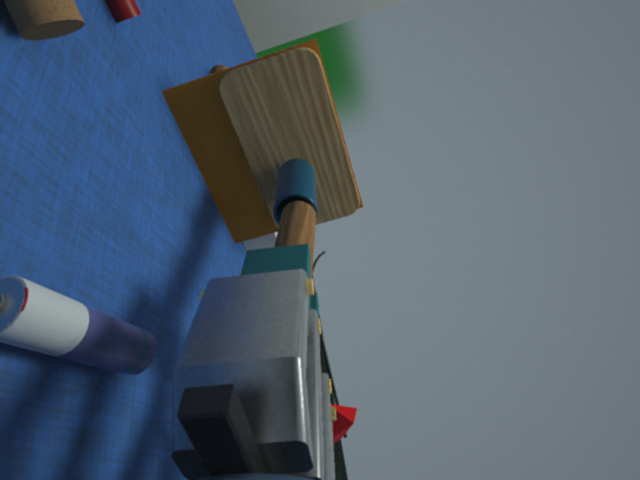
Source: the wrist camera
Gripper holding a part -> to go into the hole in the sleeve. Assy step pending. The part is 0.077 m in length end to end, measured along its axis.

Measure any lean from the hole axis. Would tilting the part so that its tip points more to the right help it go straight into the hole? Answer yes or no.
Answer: no
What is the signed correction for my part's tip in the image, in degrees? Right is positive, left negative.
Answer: -3°
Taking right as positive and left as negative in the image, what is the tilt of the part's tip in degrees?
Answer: 3°
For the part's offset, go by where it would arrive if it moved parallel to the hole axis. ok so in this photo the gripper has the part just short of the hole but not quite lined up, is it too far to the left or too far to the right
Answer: too far to the right
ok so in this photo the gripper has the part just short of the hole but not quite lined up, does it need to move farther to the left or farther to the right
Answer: farther to the left
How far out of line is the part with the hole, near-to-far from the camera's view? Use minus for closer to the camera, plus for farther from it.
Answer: +2 mm
